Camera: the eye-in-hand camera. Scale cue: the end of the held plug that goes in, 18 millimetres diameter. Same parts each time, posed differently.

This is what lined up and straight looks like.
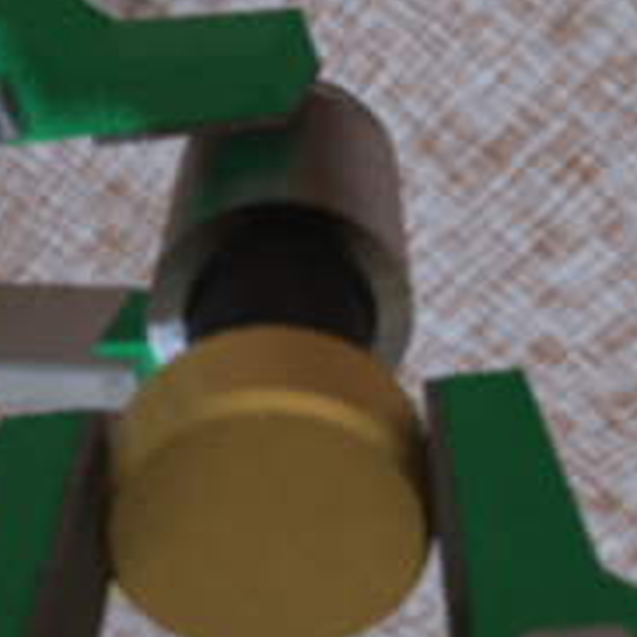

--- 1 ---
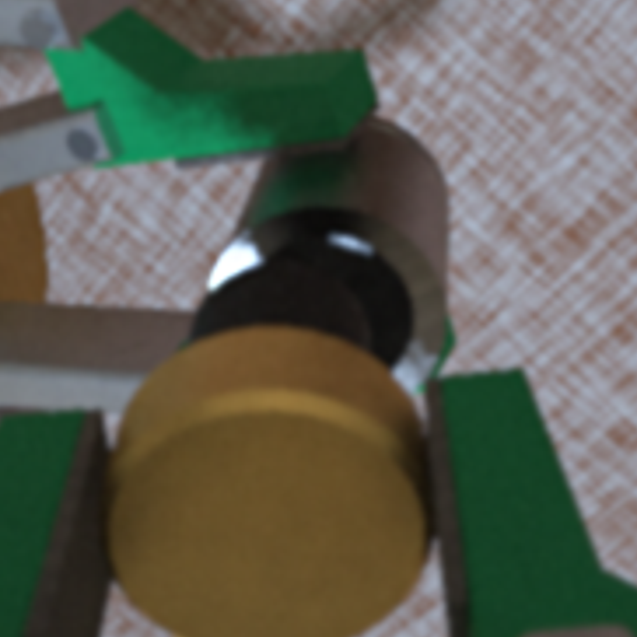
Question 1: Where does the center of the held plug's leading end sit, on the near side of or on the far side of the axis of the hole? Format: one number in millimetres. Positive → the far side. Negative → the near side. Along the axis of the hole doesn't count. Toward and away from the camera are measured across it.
-5.3
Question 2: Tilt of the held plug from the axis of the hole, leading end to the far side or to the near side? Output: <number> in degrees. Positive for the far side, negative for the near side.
-3.8
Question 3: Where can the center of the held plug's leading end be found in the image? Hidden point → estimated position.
(280, 337)
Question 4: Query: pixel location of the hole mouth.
(327, 317)
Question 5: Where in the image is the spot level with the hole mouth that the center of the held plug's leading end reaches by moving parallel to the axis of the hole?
(300, 263)

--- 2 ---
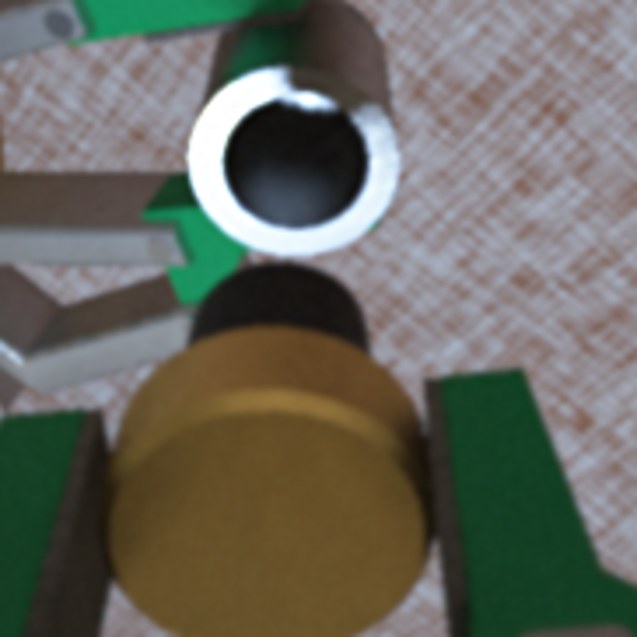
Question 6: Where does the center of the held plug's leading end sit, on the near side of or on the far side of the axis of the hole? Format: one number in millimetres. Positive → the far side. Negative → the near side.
-2.3
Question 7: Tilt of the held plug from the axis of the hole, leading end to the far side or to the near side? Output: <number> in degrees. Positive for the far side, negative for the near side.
0.0
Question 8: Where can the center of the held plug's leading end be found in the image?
(280, 337)
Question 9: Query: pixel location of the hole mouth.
(295, 164)
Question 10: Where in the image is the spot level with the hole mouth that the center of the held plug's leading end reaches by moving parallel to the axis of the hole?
(291, 147)

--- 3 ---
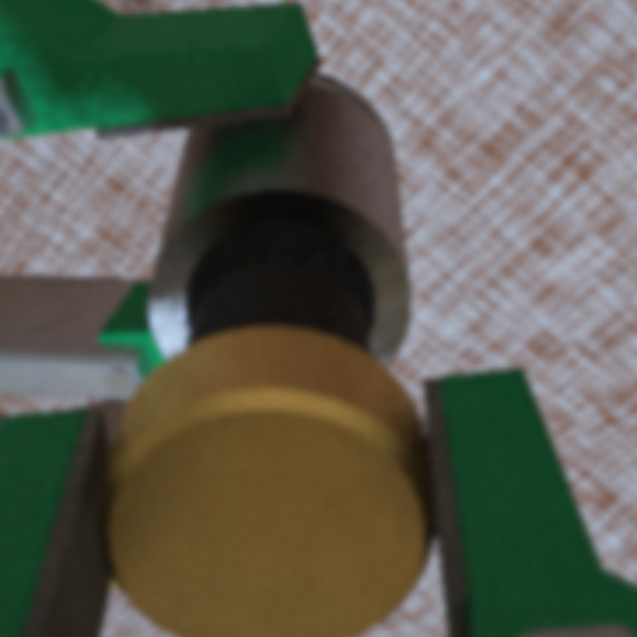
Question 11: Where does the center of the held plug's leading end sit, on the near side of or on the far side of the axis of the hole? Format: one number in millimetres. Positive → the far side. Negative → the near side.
-0.1
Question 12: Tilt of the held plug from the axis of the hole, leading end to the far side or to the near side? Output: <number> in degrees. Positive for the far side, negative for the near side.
0.2
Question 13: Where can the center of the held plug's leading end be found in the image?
(280, 338)
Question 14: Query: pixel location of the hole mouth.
(281, 306)
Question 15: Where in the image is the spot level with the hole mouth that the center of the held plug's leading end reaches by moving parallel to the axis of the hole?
(282, 305)

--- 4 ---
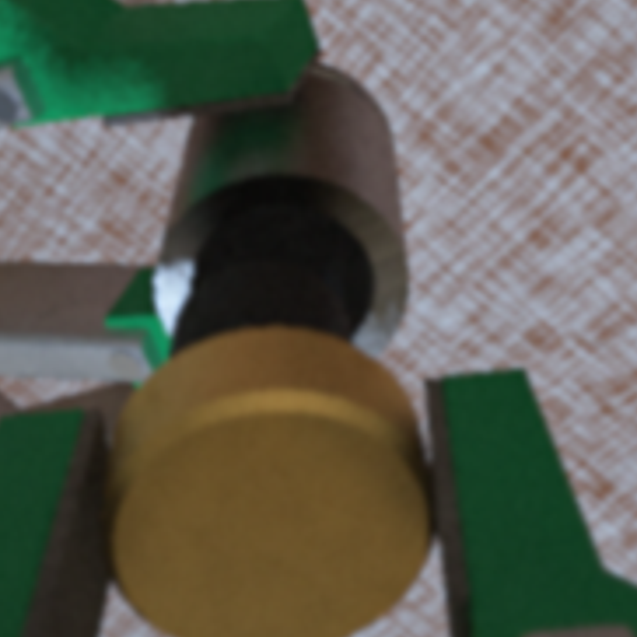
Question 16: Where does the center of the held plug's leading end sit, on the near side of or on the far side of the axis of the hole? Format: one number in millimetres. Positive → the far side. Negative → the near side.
-0.6
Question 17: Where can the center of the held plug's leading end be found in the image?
(260, 337)
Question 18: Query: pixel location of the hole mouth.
(283, 287)
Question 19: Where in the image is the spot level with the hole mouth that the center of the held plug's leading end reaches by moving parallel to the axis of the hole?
(265, 281)

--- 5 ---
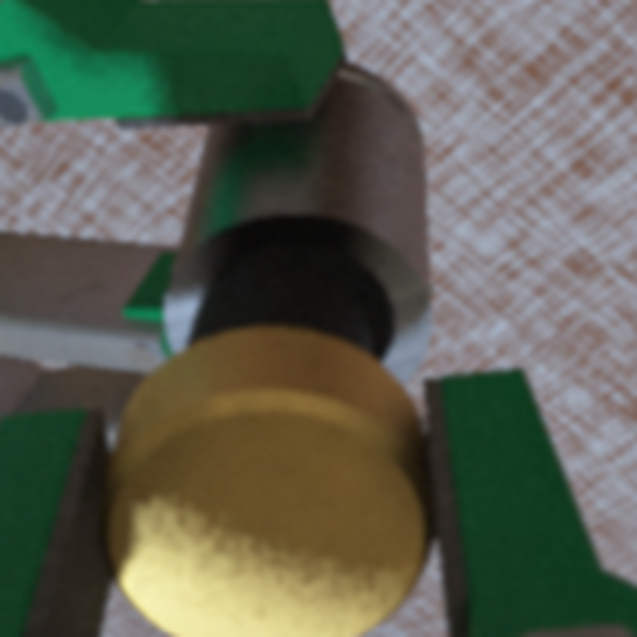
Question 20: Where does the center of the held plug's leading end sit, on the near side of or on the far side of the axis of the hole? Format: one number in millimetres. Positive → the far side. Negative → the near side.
-0.8
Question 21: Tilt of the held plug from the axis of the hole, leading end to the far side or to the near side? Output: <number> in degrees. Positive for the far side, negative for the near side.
6.6
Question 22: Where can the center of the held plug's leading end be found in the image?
(280, 337)
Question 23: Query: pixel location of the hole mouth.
(298, 323)
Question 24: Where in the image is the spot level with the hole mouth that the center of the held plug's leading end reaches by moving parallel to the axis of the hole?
(282, 315)

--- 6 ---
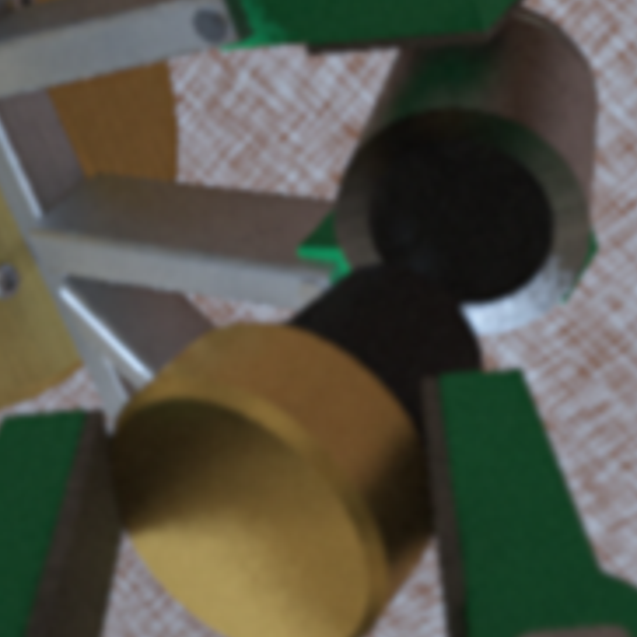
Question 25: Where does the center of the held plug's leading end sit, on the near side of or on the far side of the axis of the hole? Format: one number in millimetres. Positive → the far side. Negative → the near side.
5.8
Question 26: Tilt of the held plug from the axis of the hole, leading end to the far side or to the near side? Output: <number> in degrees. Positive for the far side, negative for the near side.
-5.2
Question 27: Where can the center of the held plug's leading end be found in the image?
(402, 343)
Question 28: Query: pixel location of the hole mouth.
(460, 225)
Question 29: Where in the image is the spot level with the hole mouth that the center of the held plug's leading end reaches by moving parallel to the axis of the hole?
(423, 268)
